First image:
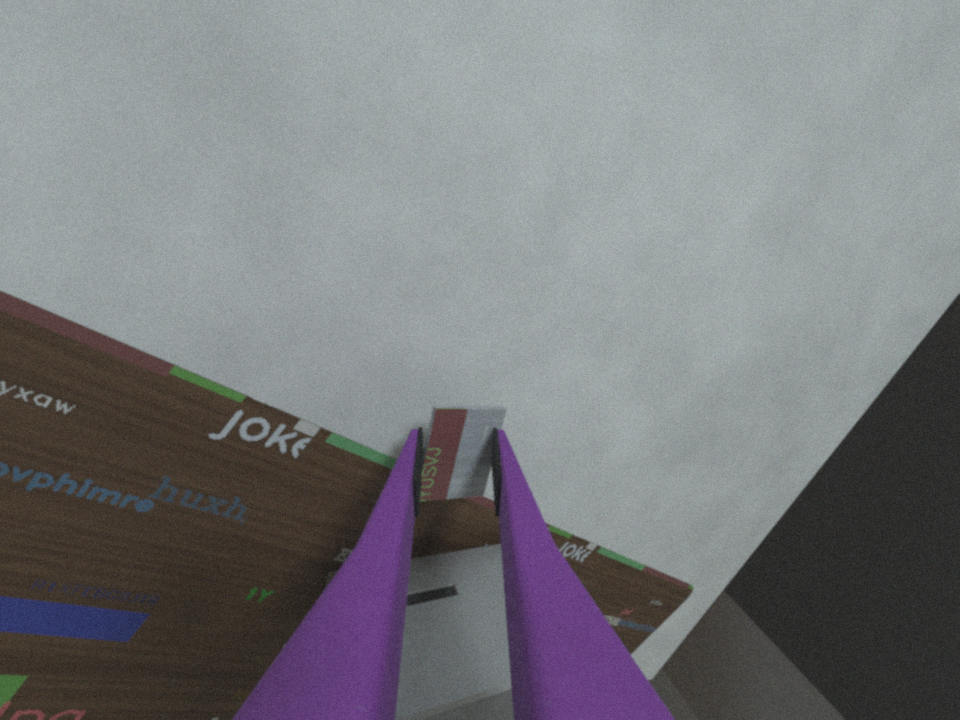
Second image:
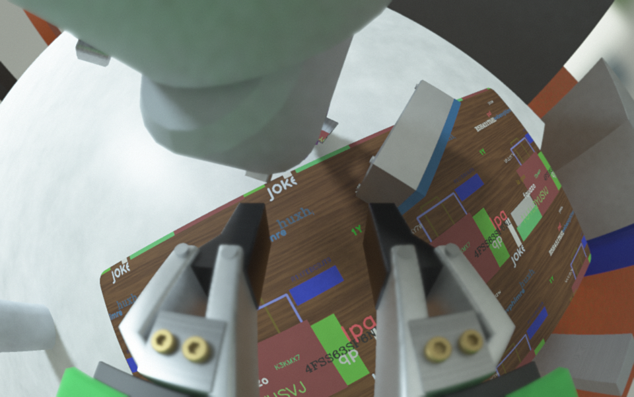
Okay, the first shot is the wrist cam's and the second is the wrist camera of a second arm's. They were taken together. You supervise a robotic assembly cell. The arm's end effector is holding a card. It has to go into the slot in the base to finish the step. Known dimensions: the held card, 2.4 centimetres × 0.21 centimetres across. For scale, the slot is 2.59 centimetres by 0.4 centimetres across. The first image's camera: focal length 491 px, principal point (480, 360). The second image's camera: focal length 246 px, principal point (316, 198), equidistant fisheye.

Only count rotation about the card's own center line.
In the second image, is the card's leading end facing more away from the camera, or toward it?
toward
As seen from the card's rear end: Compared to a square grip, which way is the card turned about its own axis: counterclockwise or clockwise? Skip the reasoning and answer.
counterclockwise
